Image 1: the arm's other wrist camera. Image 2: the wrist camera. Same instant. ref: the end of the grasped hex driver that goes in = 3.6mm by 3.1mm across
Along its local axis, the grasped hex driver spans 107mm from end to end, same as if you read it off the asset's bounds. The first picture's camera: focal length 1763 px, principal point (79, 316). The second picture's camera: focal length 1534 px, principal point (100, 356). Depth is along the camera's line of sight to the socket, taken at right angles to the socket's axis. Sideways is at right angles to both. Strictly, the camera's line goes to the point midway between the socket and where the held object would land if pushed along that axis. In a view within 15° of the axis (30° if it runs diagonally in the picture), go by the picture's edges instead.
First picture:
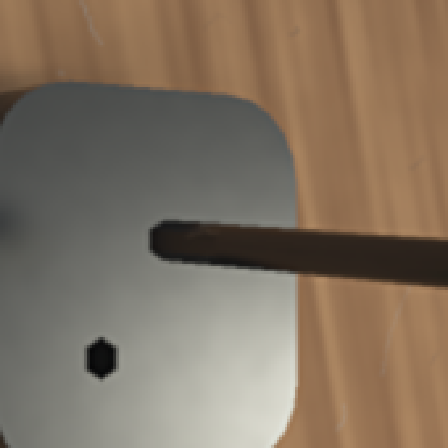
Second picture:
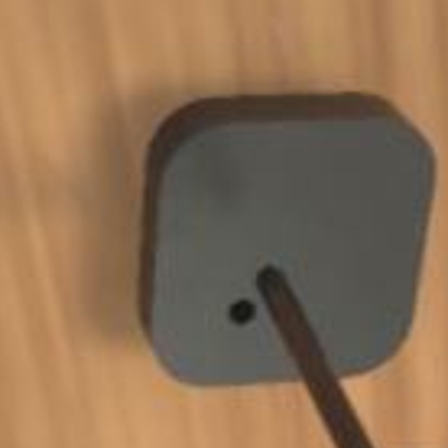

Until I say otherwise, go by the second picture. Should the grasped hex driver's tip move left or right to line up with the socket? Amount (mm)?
Left, 4.9 mm
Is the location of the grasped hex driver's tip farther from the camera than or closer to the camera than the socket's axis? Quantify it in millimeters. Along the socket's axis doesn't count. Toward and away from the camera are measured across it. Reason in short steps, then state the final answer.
The second picture: tip at (268, 276), socket at (242, 312)
The first picture: tip at (161, 240), socket at (101, 358)
Let g be the gap along the axis, d the offset away from the second picture's camera, and s the offset to the right in the second picture
s ≈ 4.9 mm
In the second picture it looks -2.2 mm out along the axis: 0.55 g + 0.84 d - 0.02 s = -2.2
In the first picture it looks -10.6 mm across the axis (down is positive): 0.84 d - 0.55 s = -10.6
Solving: g = 10.6 mm, d = -9.4 mm
Final answer: Closer, 9.4 mm
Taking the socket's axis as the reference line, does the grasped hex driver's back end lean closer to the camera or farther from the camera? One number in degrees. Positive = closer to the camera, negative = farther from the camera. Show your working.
If it were straight, the grasped hex driver would be seen about 32° from end-on
It's seen about 37° from end-on
Its back end leans 37 - 32 = 5° farther from the camera, so its tip points closer to the camera
Final answer: -5
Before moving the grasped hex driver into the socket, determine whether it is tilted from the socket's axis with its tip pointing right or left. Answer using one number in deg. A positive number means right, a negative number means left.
2
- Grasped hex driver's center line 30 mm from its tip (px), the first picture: (398, 259)
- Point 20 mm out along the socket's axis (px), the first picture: (232, 363)
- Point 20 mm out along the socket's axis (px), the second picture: (287, 394)
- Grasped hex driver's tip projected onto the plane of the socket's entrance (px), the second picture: (244, 236)
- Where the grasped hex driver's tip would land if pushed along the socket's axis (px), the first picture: (95, 244)
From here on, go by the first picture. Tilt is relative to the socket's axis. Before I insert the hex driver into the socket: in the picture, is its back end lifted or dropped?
Dropped
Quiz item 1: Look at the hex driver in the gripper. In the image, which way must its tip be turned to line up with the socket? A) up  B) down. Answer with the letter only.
B
